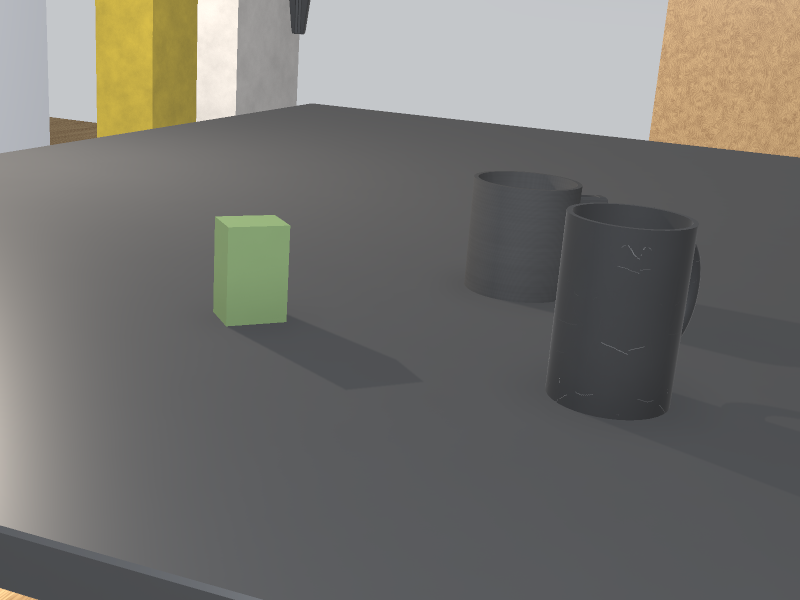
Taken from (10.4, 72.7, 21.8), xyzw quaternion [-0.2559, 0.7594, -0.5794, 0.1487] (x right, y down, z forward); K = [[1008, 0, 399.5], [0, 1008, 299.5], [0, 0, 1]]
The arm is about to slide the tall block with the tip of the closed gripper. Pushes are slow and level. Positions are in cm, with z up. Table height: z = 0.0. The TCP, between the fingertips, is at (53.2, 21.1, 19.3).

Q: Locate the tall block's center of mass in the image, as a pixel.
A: (250, 269)

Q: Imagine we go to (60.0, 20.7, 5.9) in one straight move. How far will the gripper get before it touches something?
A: All the way
